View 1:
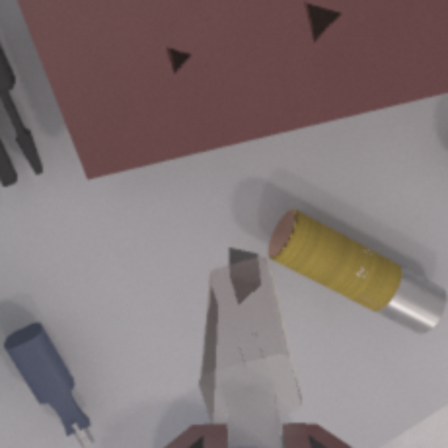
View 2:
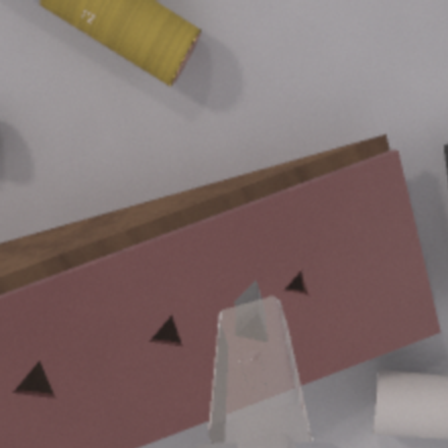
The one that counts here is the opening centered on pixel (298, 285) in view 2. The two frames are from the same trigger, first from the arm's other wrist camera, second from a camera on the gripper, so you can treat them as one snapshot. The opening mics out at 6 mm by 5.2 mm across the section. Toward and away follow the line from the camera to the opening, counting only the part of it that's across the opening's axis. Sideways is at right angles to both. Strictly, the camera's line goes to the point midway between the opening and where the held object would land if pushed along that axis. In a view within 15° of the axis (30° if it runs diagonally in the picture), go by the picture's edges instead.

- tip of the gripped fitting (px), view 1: (240, 257)
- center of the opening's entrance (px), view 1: (176, 59)
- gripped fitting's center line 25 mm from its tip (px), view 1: (244, 312)
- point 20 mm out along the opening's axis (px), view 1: (155, 88)
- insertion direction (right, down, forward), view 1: [0.19, -0.61, 0.77]
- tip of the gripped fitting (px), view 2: (251, 296)
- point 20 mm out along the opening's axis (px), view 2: (322, 307)
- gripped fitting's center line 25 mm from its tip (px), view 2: (255, 356)
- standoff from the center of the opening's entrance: 0.062 m
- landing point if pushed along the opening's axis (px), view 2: (189, 226)
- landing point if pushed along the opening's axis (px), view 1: (289, 132)
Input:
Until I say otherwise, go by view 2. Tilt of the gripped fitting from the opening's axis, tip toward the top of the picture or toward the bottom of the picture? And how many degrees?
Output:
up, 7 deg
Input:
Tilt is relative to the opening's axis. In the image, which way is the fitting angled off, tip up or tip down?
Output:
Tip up
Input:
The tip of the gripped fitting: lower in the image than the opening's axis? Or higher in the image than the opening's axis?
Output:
higher
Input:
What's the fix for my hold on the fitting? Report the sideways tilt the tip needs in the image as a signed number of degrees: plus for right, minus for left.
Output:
-11°
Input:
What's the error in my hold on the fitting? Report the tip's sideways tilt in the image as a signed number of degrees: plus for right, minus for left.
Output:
11°
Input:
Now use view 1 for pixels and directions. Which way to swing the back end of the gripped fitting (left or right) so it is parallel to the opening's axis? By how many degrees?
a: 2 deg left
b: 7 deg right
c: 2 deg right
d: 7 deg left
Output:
d
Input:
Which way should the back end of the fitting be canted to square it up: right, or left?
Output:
It should be canted left.
